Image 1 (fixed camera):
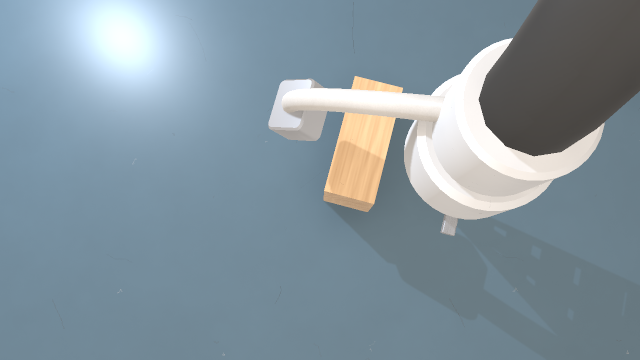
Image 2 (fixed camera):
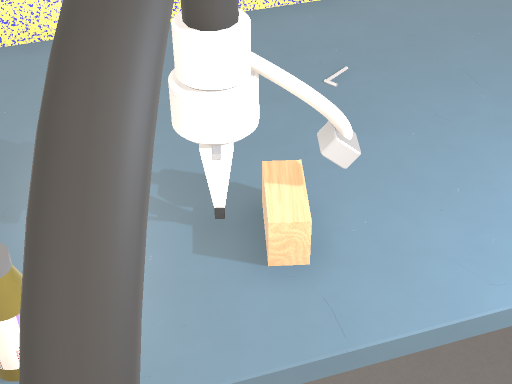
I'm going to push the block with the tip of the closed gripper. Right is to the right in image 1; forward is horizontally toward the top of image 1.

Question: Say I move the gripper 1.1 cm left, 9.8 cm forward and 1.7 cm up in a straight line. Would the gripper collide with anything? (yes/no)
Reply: no
